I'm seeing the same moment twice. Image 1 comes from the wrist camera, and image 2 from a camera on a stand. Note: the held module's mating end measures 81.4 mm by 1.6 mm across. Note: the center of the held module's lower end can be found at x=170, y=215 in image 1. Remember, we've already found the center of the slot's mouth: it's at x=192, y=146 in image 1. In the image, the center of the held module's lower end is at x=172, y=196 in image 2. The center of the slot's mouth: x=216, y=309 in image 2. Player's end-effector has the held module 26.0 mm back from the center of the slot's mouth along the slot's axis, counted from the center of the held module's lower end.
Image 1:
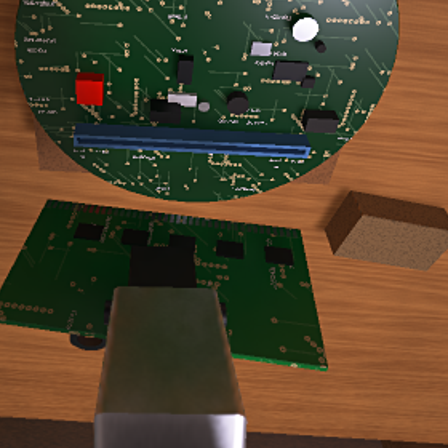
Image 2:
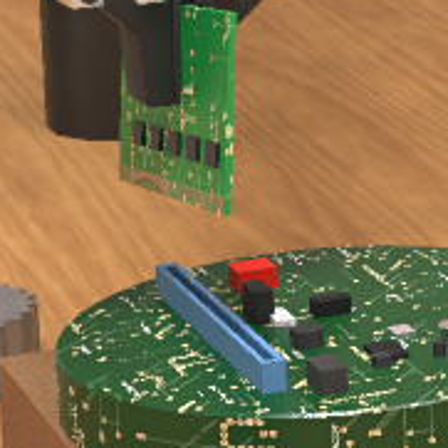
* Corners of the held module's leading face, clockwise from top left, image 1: x=53, y=199, x=294, y=228, x=293, y=232, x=53, y=203
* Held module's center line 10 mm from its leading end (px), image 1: x=167, y=238
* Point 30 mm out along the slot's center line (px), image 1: x=196, y=210
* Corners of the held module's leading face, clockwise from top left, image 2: x=121, y=180, x=127, y=180, x=228, y=214, x=221, y=215
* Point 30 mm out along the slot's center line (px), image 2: x=210, y=183
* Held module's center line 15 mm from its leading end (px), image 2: x=173, y=131
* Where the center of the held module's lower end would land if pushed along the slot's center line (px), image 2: x=177, y=306
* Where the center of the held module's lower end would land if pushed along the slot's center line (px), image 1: x=169, y=160

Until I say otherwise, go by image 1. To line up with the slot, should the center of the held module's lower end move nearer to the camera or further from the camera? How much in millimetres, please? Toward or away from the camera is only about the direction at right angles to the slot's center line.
6.2 mm nearer

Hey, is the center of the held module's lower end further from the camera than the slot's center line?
Yes

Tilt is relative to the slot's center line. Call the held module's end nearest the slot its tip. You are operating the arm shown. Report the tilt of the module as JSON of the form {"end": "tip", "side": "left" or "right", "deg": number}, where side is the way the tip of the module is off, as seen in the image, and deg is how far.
{"end": "tip", "side": "right", "deg": 6}

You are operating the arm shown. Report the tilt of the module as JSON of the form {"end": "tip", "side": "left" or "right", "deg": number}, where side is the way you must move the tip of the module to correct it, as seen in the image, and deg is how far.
{"end": "tip", "side": "left", "deg": 6}

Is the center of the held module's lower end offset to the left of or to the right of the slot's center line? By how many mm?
8.3 mm left

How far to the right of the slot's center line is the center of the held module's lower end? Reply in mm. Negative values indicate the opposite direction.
-8.3

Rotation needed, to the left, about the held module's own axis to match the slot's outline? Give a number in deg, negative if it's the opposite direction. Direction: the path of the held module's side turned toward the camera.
-1

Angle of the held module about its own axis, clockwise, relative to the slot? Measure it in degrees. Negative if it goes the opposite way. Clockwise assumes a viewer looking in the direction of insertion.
-1

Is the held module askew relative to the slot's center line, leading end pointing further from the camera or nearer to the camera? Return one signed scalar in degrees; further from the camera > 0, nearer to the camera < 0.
7

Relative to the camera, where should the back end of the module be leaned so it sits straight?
Away from the camera

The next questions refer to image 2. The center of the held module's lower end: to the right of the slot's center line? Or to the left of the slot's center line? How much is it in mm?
8.9 mm left

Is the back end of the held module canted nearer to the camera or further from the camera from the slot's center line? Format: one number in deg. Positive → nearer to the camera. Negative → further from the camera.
-9

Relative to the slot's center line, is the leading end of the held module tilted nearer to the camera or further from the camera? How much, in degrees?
9 deg nearer
